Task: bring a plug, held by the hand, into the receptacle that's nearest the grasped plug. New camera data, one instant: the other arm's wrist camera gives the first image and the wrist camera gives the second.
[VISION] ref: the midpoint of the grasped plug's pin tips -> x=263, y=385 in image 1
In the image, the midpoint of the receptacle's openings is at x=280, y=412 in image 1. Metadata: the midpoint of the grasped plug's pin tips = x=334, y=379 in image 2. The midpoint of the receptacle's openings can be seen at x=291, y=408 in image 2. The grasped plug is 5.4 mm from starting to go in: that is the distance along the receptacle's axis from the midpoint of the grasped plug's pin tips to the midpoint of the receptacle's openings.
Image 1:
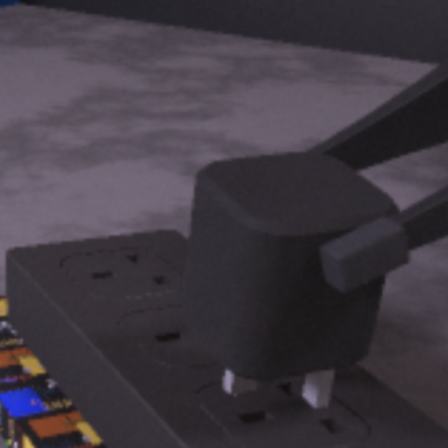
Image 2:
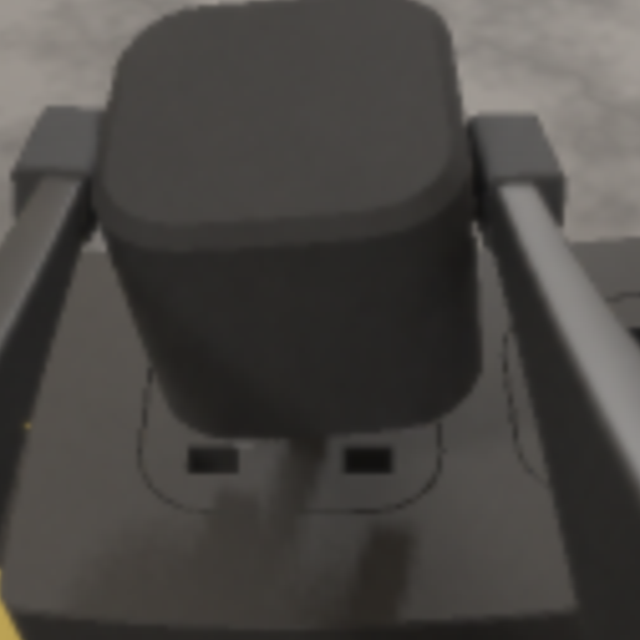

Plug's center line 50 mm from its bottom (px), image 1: x=291, y=218
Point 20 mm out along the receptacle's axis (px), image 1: x=287, y=345
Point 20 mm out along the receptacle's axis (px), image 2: x=289, y=334
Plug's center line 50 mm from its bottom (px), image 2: x=287, y=150
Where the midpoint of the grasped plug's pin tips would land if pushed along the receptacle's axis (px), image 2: x=333, y=397
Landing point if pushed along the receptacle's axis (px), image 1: x=262, y=403

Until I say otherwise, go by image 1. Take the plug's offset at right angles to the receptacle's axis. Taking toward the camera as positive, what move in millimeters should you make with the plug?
4 mm

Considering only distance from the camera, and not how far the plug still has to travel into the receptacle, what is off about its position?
It is too far from the camera

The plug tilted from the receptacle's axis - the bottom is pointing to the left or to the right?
Left

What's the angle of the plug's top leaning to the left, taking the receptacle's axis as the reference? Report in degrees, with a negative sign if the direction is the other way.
-3

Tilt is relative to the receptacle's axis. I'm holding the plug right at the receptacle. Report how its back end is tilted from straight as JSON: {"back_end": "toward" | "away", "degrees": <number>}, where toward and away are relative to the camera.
{"back_end": "toward", "degrees": 6}

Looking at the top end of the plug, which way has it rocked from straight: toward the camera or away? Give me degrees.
Toward the camera, 6°
